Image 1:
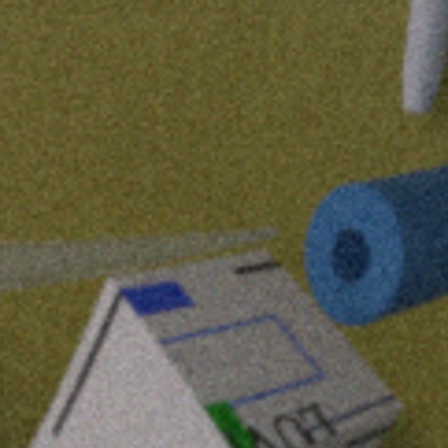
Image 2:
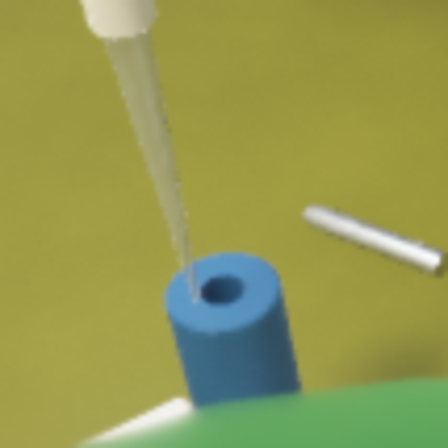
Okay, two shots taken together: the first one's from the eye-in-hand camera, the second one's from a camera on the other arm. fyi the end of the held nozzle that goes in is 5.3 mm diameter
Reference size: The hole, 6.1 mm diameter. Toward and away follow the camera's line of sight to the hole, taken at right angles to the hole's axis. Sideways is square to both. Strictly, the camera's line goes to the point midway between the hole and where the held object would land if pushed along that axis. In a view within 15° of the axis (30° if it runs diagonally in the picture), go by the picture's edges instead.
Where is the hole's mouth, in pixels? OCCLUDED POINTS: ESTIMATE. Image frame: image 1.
(350, 256)
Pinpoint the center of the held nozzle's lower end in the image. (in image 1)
(275, 231)
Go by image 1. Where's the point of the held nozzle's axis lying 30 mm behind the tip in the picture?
(64, 260)
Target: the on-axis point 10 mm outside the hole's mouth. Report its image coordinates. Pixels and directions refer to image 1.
(294, 269)
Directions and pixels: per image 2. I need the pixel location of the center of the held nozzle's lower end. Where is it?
(197, 299)
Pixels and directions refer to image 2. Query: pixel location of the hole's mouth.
(222, 290)
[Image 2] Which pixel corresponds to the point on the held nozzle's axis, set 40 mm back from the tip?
(131, 53)
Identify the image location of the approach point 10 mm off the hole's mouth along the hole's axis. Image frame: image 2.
(210, 235)
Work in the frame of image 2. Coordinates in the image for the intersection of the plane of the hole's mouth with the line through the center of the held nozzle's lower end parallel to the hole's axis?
(205, 330)
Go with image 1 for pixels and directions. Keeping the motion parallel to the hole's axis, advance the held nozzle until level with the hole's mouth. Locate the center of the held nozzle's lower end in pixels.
(307, 225)
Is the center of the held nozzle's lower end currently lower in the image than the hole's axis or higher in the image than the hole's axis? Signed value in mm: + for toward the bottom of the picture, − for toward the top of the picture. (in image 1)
-4.5
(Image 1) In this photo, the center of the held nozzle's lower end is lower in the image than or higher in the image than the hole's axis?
higher
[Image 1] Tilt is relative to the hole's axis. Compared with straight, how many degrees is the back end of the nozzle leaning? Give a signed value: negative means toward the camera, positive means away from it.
+2°
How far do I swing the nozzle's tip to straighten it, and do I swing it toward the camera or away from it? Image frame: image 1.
2°, away from the camera
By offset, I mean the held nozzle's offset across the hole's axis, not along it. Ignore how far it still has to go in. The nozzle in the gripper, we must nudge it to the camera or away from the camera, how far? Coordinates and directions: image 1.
To the camera, 6.5 mm.
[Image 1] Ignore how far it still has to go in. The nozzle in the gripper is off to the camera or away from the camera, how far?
Away from the camera, 6.5 mm.
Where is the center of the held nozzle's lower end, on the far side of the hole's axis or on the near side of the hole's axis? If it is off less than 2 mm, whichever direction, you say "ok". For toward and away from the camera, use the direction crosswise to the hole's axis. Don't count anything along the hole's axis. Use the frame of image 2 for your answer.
near side
